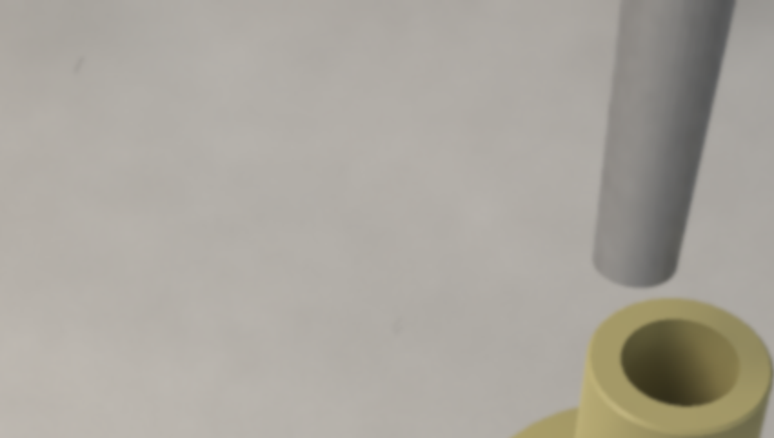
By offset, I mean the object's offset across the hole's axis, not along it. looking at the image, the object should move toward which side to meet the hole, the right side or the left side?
the right side

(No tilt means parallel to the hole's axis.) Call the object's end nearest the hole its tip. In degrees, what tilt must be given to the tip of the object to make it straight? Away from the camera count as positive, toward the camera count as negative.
+6°
